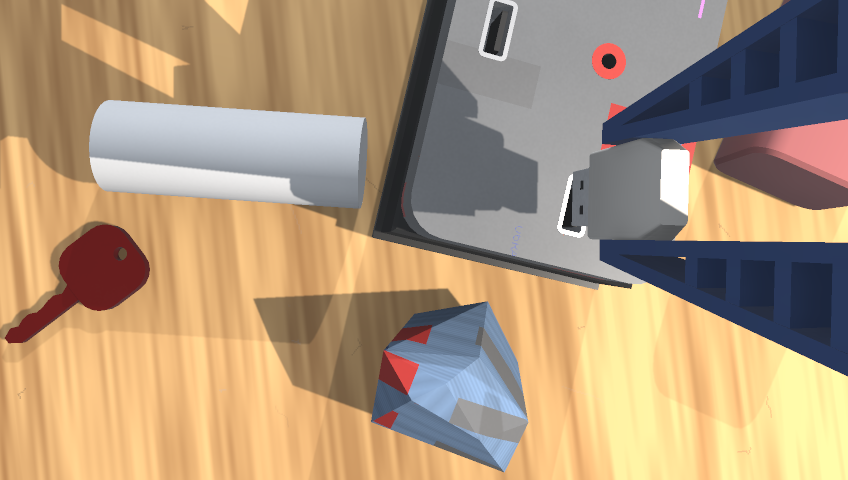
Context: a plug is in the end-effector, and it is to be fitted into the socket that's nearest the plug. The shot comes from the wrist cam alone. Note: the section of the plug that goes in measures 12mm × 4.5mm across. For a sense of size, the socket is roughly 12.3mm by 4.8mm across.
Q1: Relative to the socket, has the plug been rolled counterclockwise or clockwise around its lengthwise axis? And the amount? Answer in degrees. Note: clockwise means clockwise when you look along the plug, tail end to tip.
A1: Counterclockwise, 12°

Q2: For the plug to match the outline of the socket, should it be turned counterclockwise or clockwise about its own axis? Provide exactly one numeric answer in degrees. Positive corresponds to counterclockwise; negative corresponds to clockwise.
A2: -12

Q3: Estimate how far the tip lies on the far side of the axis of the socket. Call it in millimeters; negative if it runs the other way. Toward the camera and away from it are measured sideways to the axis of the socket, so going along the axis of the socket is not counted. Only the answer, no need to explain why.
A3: -3

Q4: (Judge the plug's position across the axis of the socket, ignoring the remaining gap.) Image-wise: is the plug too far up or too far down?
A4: Too far up

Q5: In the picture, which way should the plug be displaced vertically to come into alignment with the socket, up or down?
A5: Down

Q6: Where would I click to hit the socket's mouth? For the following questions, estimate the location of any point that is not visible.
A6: (576, 205)

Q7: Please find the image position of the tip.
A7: (581, 199)

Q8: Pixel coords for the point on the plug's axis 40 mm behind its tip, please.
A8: (672, 187)

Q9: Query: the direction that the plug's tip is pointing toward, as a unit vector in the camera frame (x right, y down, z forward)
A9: [-0.16, -0.01, 0.99]

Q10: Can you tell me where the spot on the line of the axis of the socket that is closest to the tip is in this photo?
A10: (595, 203)

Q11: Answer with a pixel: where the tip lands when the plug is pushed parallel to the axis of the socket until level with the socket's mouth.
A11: (563, 201)

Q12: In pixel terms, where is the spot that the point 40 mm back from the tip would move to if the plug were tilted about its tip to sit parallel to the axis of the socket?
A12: (673, 186)
